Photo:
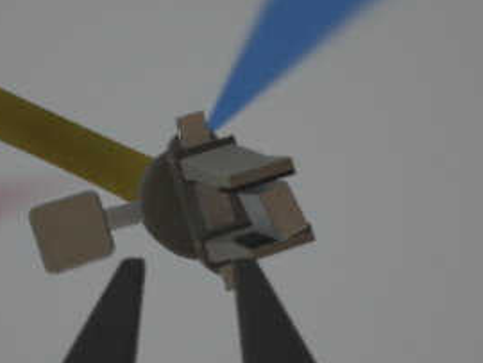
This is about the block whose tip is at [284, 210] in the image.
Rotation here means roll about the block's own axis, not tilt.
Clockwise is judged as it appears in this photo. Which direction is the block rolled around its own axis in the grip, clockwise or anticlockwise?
anticlockwise
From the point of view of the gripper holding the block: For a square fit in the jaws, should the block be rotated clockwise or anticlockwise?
anticlockwise
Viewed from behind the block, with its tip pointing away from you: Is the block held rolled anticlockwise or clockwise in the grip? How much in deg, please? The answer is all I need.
10° clockwise
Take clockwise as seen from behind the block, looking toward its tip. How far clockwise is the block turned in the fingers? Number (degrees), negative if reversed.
10
